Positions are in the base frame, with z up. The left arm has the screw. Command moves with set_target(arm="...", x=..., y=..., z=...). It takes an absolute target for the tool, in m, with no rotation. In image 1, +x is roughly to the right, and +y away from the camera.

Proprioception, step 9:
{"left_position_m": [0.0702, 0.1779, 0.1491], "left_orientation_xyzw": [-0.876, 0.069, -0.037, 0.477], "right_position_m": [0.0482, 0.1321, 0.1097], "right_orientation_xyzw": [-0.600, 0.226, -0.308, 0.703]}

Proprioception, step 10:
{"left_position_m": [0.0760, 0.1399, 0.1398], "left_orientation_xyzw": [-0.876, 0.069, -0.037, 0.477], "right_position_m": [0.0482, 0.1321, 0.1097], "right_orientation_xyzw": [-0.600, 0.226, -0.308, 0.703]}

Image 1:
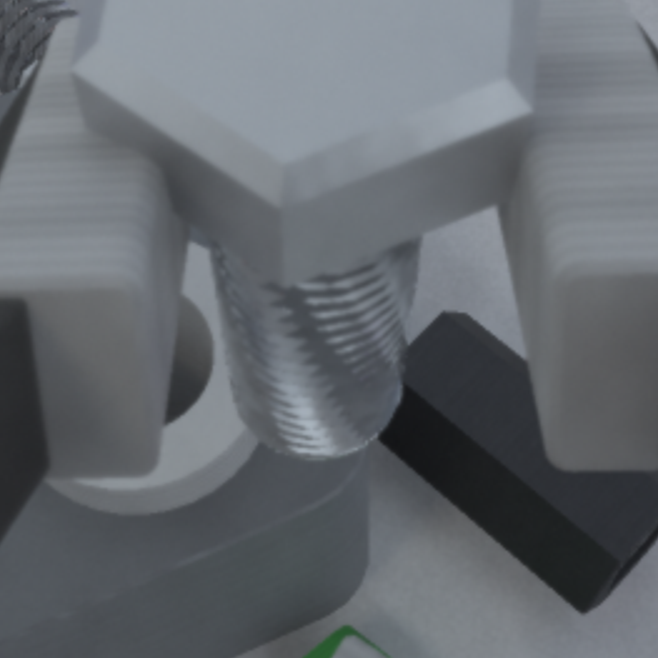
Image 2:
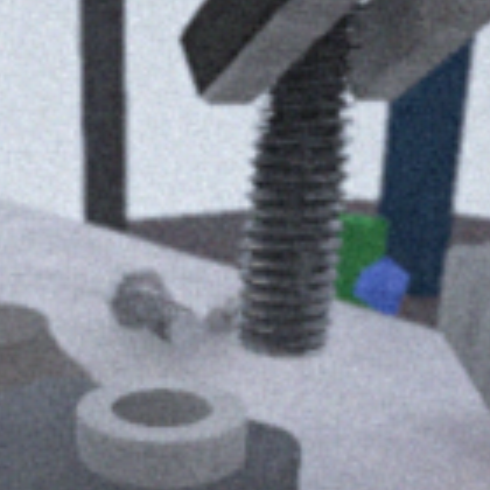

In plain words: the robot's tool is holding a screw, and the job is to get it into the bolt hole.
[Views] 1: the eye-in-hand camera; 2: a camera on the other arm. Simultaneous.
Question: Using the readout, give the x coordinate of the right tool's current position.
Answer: 0.0482 m
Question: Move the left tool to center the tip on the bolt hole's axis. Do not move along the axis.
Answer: set_target(arm="left", x=0.0588, y=0.1497, z=0.1398)
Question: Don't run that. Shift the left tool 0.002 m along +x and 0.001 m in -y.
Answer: set_target(arm="left", x=0.0780, y=0.1389, z=0.1398)
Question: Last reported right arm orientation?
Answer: [-0.600, 0.226, -0.308, 0.703]
